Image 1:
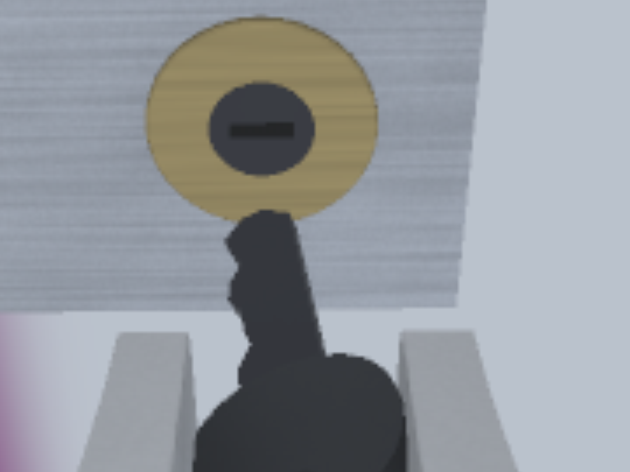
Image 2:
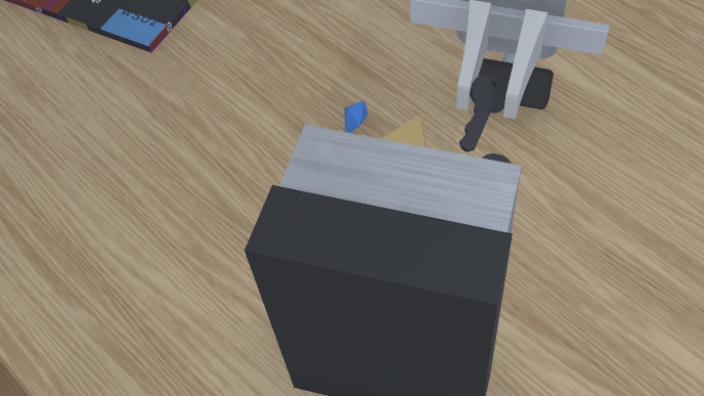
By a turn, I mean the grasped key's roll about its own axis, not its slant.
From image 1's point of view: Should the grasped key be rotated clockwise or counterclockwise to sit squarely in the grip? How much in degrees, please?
clockwise, 23 deg

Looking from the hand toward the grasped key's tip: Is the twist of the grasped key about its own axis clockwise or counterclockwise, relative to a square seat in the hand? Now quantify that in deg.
counterclockwise, 23 deg

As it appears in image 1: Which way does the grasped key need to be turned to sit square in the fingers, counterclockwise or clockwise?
clockwise

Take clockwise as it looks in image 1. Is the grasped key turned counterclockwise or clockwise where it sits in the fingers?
counterclockwise
